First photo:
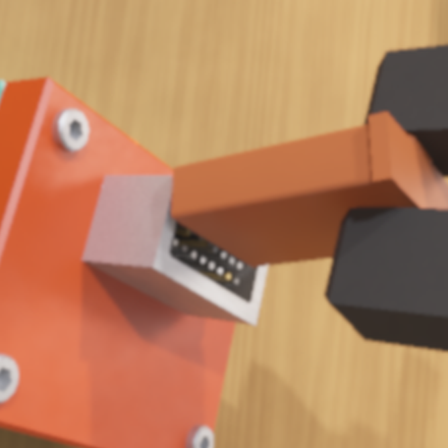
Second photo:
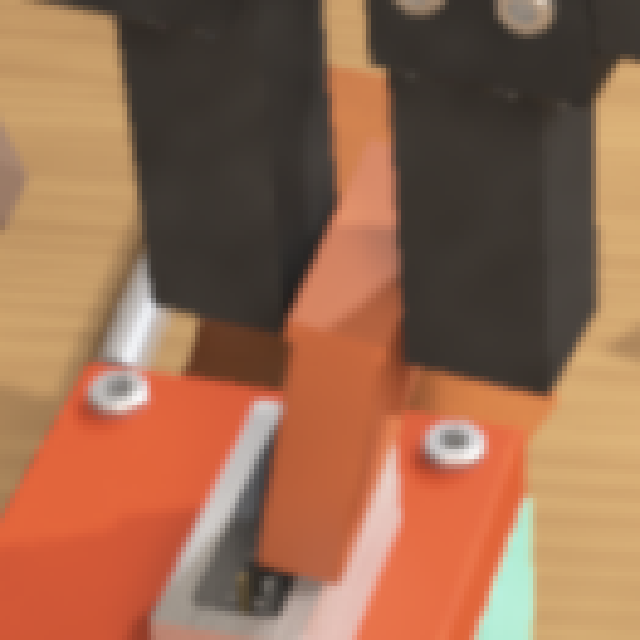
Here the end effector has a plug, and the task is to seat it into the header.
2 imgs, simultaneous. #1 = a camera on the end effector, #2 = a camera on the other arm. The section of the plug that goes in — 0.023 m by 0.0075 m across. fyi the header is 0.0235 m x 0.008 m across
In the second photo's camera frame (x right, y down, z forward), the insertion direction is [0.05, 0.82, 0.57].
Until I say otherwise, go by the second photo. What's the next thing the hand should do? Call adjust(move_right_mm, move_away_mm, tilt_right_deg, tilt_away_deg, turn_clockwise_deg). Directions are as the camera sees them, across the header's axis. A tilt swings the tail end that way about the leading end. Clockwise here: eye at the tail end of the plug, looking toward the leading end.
adjust(-5.2, -2.4, -11, 4, 1)
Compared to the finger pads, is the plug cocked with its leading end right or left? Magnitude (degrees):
left, 11.2 degrees
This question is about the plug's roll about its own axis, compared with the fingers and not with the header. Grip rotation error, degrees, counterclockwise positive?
+8.3°
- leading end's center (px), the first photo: (214, 220)
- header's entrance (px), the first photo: (218, 255)
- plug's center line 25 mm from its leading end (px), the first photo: (396, 189)
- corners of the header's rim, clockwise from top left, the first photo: (181, 199), (261, 255), (251, 305), (167, 255)
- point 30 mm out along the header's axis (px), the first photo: (438, 273)
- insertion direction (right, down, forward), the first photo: [-0.73, 0.01, 0.68]
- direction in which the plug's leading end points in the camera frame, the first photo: [-0.76, 0.19, 0.62]
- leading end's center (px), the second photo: (333, 484)
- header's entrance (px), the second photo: (276, 516)
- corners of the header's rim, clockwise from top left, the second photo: (274, 421), (359, 434), (278, 620), (188, 604)
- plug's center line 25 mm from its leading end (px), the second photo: (372, 270)
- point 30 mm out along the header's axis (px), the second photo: (248, 243)
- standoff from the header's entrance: 0.001 m
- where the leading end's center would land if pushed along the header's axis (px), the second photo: (333, 491)
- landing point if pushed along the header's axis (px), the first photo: (209, 219)
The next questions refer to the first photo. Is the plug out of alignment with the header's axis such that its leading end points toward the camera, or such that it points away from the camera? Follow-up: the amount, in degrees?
toward, 3.1 degrees
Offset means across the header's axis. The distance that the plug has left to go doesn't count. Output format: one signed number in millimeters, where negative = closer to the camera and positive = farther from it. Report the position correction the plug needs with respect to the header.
3
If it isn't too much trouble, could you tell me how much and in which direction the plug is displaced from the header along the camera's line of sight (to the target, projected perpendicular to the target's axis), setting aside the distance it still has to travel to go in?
3 mm toward the camera
